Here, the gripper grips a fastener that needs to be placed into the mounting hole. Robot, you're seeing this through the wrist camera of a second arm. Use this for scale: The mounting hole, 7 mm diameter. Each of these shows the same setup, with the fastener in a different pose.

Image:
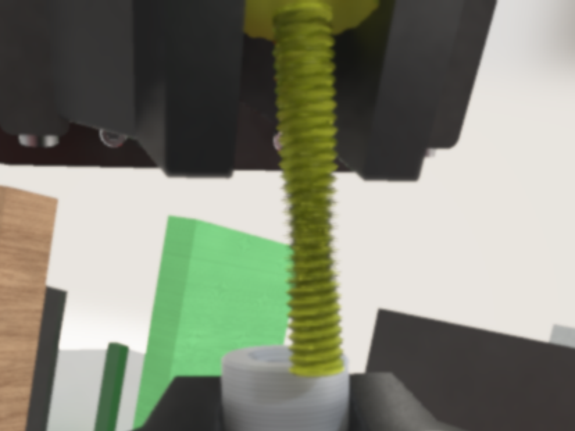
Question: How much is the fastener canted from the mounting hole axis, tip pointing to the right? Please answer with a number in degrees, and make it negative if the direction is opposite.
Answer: 2

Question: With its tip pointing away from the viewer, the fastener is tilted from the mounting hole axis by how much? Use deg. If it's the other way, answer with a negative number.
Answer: 1

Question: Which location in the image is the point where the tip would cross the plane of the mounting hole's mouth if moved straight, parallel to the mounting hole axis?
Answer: (316, 373)

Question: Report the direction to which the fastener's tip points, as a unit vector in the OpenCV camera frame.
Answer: [0.06, 0.99, 0.16]

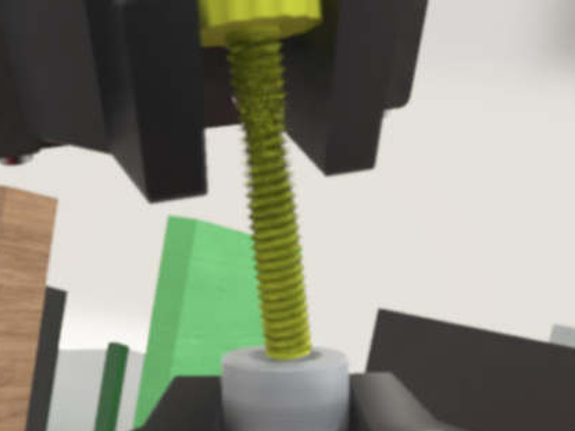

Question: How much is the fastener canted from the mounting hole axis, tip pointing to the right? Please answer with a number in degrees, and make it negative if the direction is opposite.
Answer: 6

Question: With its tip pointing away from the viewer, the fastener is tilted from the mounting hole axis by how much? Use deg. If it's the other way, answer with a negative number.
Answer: 11

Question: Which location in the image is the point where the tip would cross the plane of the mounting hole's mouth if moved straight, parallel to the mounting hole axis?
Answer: (288, 357)

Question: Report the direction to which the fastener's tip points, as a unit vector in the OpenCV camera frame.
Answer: [0.12, 0.94, 0.32]

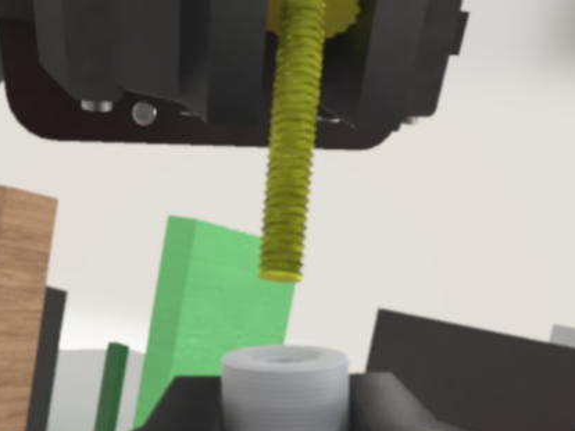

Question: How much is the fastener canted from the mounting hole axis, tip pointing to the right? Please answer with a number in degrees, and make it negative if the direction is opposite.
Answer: -5

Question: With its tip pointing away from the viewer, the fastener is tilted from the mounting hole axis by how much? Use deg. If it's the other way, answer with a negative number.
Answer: -11

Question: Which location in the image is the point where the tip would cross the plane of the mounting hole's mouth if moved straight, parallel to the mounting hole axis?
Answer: (280, 352)

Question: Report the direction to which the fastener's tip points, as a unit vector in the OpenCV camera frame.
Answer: [-0.09, 0.99, -0.05]

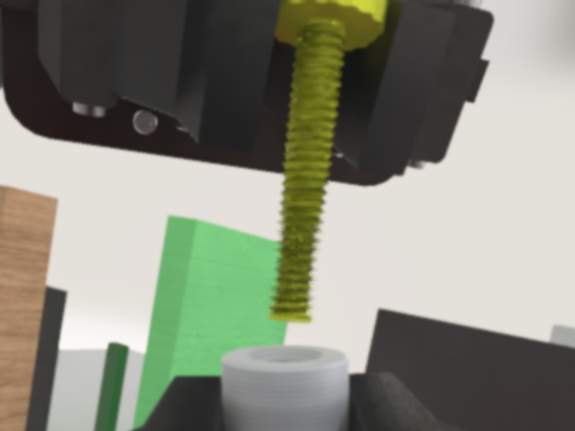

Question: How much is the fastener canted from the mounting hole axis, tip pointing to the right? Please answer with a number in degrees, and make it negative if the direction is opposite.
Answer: -7

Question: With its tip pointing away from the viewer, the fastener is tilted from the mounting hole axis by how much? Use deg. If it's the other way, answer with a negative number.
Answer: -2

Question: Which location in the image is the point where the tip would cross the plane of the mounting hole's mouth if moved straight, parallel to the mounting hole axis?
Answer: (289, 352)

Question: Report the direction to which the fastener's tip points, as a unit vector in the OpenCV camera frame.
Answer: [-0.10, 0.99, 0.12]

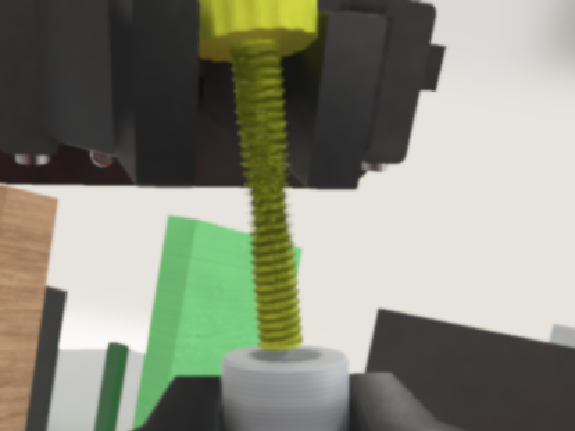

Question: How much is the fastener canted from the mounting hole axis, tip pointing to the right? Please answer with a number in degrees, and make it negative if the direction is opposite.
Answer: 4

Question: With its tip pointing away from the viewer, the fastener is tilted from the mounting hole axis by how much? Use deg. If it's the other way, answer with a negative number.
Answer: 5

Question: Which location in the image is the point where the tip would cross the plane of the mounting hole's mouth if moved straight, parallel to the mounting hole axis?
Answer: (280, 352)

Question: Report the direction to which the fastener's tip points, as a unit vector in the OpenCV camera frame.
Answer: [0.09, 0.97, 0.23]
